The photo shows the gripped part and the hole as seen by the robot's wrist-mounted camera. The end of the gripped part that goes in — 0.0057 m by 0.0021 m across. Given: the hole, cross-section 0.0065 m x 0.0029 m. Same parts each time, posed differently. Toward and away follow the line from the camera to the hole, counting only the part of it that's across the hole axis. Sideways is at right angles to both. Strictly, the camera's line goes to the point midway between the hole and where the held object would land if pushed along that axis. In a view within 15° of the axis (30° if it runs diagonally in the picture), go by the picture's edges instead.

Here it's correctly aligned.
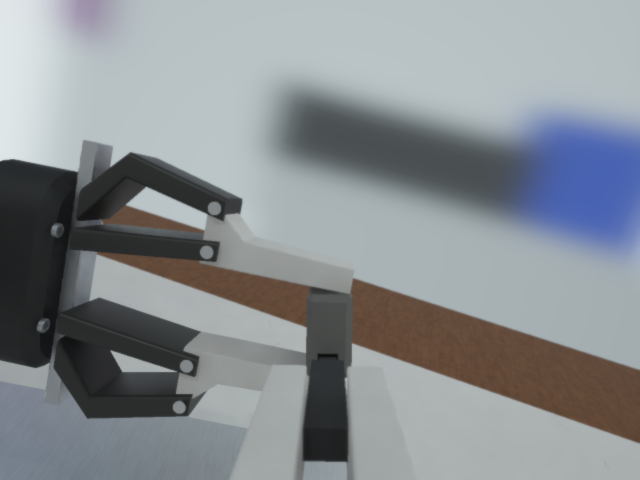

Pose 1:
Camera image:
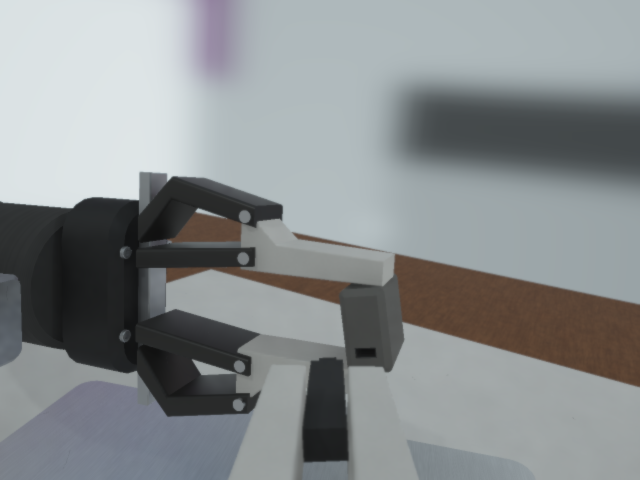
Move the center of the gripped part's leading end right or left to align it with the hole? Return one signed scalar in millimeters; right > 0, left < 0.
12.0
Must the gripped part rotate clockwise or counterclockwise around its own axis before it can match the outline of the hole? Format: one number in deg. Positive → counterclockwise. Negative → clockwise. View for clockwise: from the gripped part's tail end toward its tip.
4
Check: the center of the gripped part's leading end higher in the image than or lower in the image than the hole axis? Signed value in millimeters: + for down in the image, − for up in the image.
2.5
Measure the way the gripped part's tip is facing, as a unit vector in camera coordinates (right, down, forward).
[0.02, -0.08, 1.00]

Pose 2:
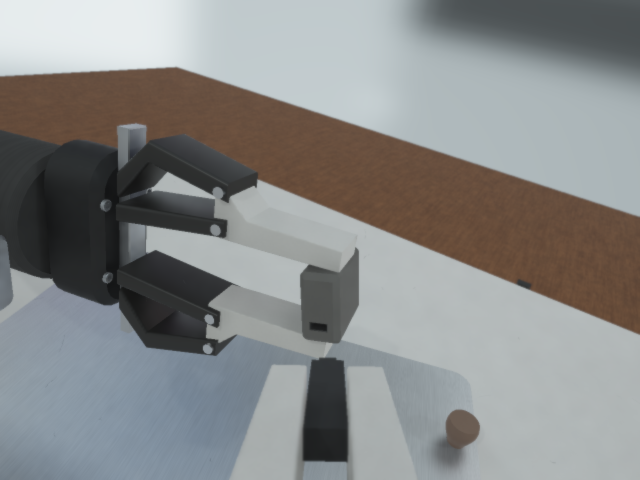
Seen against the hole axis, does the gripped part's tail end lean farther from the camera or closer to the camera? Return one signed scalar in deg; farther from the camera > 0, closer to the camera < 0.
-20
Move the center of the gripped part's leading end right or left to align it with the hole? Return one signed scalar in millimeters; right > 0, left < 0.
-8.7
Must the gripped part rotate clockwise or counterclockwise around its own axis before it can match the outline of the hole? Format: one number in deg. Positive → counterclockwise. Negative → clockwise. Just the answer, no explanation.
0
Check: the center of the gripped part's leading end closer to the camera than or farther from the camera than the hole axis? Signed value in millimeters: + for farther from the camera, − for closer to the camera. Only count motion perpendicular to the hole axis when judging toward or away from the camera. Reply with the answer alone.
-4.9
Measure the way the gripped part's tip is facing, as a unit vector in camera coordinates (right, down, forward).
[0.02, -0.08, 1.00]

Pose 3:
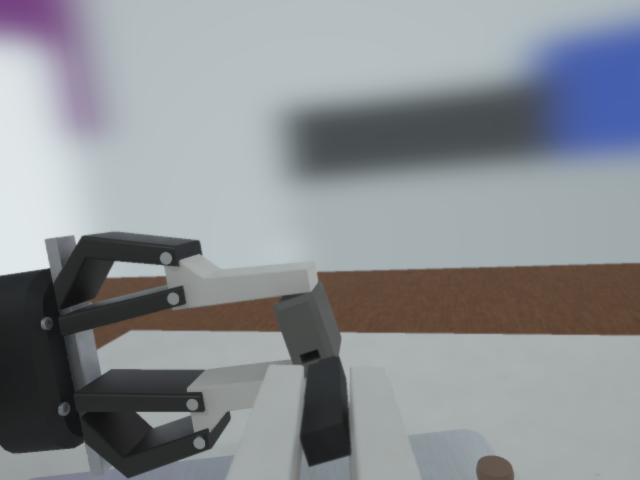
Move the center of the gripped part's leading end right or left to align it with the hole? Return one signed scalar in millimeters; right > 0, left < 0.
-6.2
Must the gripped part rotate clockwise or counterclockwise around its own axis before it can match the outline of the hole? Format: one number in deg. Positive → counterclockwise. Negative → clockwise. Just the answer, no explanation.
2
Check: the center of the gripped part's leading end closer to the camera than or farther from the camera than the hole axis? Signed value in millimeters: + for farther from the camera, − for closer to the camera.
-3.9
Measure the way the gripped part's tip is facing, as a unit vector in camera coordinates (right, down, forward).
[0.02, -0.08, 1.00]

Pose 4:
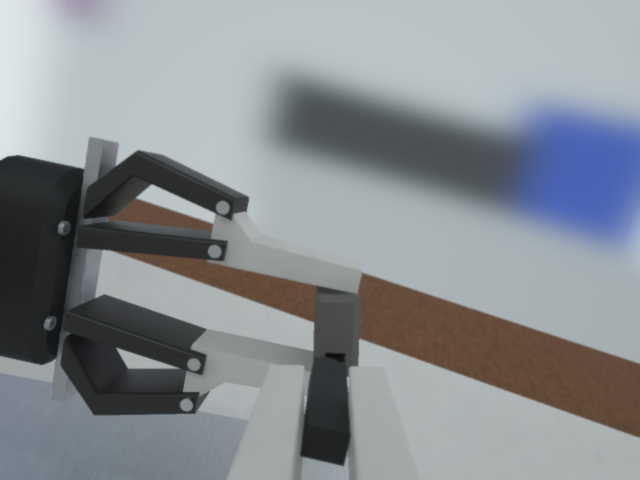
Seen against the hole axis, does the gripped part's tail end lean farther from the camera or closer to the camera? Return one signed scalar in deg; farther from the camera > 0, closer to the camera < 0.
-1
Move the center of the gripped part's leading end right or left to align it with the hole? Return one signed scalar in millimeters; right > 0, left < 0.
2.5
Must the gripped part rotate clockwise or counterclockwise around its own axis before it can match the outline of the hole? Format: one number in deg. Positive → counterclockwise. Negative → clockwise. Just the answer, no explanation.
12
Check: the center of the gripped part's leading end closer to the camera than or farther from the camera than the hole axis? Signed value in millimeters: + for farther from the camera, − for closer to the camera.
-0.3
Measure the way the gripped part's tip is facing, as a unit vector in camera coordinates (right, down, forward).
[0.02, -0.08, 1.00]

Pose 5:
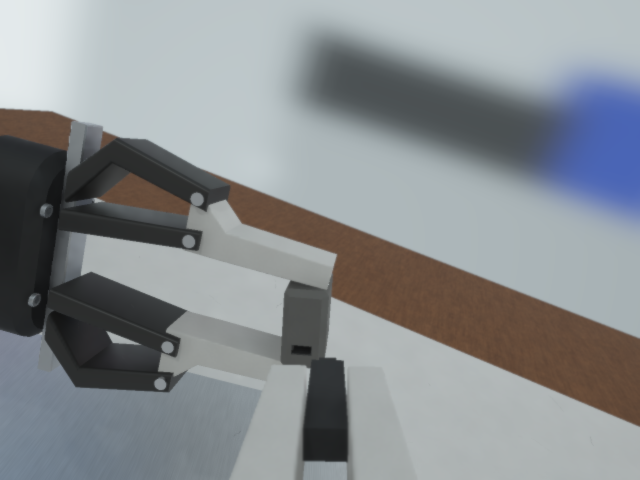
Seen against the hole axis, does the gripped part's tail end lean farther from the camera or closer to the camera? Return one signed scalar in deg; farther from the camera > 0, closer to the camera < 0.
-6
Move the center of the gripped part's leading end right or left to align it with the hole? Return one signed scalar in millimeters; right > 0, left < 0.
-9.4
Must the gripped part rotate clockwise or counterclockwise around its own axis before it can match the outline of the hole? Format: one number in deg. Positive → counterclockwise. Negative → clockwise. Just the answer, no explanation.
-3
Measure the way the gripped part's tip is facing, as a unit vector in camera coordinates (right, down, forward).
[0.02, -0.08, 1.00]
